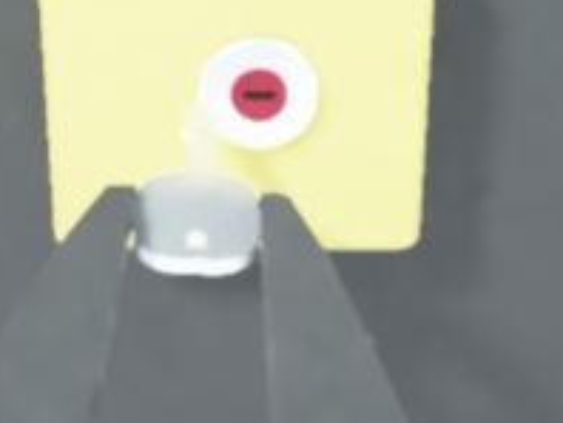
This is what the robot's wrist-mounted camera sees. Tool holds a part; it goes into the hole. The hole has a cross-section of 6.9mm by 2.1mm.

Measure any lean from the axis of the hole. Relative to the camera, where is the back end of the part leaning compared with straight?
Away from the camera

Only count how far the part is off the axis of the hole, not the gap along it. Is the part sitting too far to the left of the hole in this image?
Yes

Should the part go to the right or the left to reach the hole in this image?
The right

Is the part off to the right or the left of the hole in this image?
The left
